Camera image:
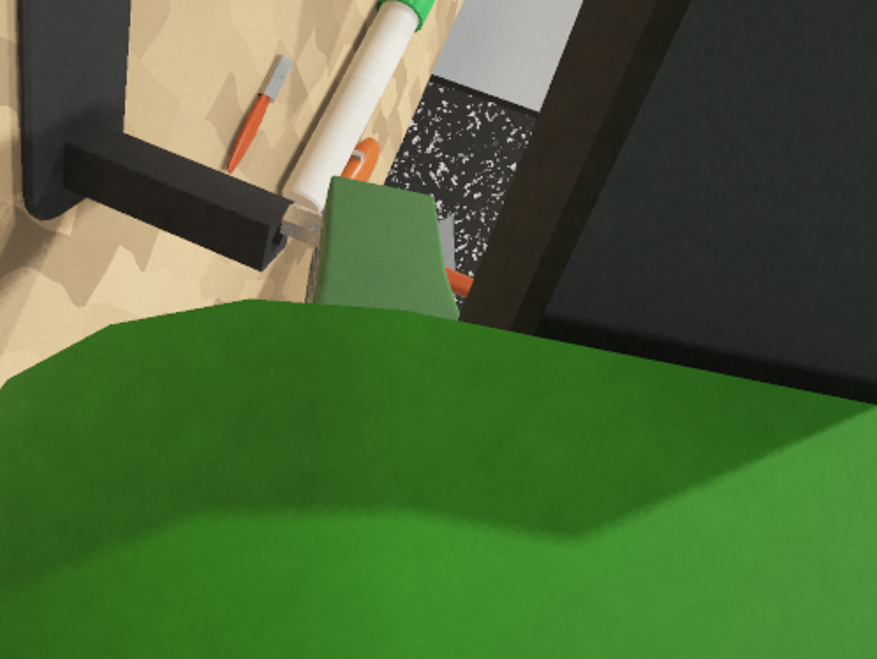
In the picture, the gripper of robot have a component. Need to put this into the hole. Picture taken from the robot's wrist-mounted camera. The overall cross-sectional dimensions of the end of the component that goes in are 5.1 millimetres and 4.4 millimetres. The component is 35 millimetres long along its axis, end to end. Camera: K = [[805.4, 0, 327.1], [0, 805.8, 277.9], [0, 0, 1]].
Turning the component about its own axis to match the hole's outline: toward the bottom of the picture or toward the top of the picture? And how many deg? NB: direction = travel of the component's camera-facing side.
24 degrees down
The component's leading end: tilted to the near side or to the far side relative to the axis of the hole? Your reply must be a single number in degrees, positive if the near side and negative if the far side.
2
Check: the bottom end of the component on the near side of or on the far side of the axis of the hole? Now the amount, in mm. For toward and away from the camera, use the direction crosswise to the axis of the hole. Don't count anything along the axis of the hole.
16 mm to the near side
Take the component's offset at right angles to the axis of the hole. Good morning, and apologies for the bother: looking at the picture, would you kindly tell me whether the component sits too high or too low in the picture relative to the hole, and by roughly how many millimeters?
Too high, by 3 mm
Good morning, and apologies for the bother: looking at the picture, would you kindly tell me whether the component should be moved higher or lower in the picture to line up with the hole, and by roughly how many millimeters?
Lower, by 3 mm
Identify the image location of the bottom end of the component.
(287, 217)
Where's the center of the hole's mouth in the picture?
(278, 236)
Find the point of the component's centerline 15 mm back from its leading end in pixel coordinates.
(382, 254)
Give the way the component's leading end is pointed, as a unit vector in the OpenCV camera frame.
[-0.92, -0.36, 0.17]
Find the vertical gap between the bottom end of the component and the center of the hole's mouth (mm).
5
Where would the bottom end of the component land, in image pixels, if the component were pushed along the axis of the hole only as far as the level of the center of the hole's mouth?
(259, 206)
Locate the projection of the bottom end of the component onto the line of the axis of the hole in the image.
(303, 247)
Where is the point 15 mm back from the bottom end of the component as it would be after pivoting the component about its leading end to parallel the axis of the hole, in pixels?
(381, 256)
